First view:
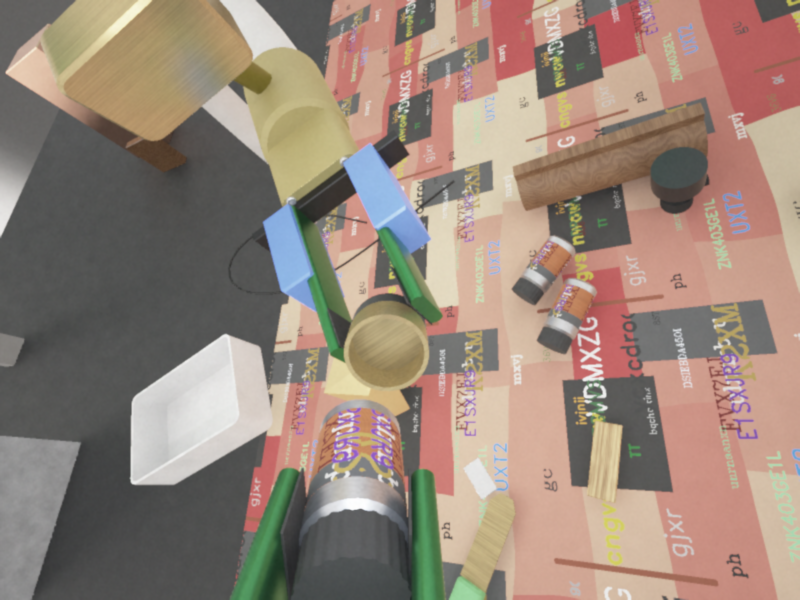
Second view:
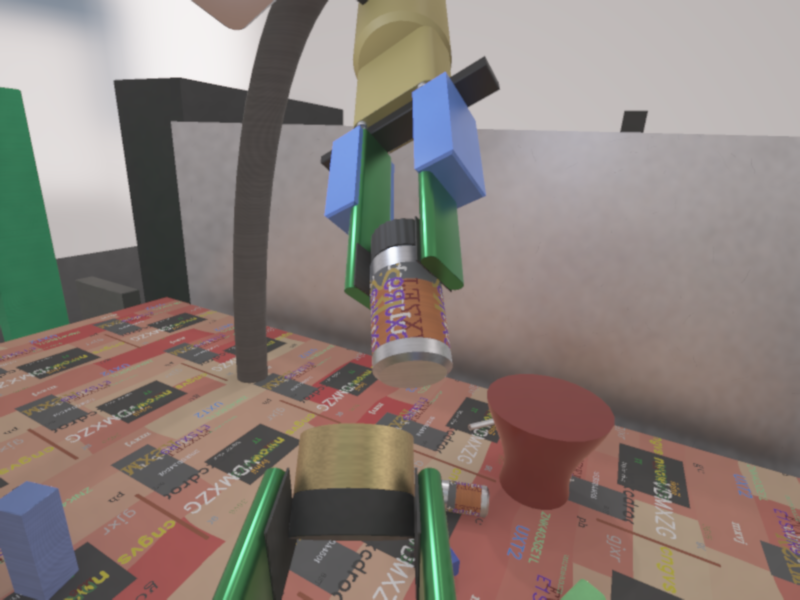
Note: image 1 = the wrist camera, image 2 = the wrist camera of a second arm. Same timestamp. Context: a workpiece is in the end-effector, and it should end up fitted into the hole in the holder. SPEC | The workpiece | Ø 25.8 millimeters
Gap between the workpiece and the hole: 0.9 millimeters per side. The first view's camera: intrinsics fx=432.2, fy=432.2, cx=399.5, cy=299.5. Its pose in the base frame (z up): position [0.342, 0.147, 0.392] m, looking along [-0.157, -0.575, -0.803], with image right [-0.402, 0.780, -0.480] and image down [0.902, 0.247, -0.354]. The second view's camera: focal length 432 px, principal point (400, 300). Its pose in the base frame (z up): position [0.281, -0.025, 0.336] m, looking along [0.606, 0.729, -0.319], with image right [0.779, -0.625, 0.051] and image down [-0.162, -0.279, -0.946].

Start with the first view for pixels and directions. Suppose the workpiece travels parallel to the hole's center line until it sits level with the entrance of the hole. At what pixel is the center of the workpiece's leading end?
(366, 394)

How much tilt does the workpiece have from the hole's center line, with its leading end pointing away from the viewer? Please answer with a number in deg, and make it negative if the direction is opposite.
+0.6

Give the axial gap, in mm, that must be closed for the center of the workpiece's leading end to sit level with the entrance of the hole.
22 mm

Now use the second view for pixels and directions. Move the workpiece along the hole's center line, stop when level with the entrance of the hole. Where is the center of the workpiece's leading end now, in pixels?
(414, 446)

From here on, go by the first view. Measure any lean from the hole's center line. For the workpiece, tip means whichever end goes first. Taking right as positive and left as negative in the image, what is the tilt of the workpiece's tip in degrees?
-3.9°

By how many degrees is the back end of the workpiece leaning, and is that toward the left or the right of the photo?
3.9°, toward the right.

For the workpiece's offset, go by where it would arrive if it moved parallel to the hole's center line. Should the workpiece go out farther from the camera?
No

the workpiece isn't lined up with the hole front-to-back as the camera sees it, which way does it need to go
forward, toward the camera

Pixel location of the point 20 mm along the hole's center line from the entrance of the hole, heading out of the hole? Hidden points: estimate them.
(383, 382)

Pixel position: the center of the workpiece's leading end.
(360, 430)

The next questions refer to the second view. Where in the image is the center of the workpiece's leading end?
(412, 375)

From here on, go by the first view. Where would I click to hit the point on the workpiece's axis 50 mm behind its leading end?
(353, 570)

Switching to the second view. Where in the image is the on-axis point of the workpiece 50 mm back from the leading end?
(403, 253)

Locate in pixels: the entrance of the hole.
(357, 438)

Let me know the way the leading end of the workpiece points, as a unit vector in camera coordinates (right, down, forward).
[0.06, 0.84, -0.55]

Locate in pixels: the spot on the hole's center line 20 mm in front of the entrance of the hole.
(360, 370)

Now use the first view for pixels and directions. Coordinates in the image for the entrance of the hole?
(386, 354)

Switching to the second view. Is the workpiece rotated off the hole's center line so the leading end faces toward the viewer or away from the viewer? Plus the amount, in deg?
toward, 2.2°

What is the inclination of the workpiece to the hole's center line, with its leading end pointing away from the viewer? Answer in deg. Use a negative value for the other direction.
-2.2

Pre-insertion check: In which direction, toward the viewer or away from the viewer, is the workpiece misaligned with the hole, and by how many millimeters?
Away from the viewer, 9 mm

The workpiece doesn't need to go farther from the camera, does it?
No, it doesn't.
